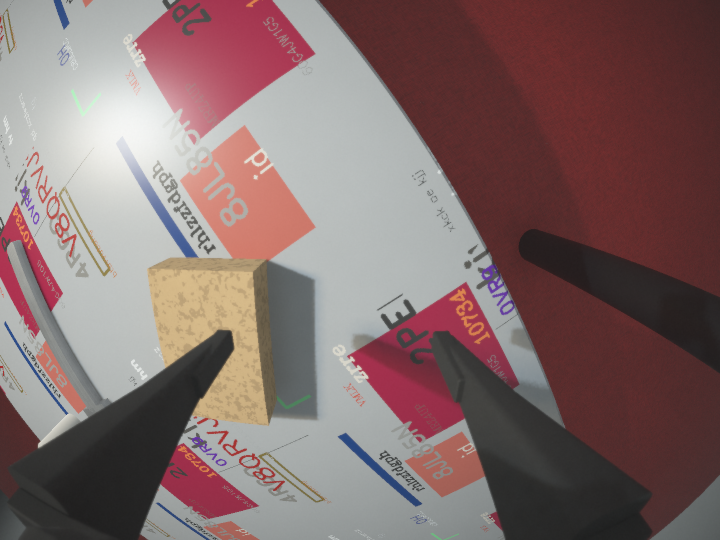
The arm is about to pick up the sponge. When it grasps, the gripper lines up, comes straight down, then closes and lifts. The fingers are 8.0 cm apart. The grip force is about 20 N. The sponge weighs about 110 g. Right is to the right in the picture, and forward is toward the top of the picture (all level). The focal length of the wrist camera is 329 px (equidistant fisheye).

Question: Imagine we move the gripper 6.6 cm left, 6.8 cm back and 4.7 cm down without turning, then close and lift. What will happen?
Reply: It's held firmly, and lifts cleanly.

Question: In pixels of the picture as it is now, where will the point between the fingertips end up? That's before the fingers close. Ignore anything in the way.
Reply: (236, 399)

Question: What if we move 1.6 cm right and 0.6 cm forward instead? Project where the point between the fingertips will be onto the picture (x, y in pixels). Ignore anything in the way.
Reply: (373, 328)

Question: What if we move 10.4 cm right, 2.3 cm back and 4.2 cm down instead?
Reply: (515, 337)

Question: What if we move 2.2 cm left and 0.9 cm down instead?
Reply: (279, 332)

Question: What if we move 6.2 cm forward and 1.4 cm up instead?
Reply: (323, 179)

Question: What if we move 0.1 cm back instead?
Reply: (330, 345)

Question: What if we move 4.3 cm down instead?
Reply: (335, 303)

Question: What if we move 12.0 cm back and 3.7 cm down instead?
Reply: (341, 471)
